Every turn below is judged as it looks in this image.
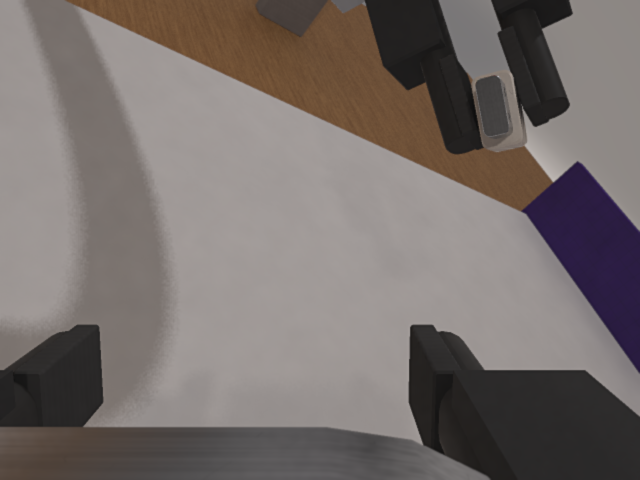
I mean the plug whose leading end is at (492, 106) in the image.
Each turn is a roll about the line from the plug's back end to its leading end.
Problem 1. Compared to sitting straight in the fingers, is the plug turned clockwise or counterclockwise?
clockwise

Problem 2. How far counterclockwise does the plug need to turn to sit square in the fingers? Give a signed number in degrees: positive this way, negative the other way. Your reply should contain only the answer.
9
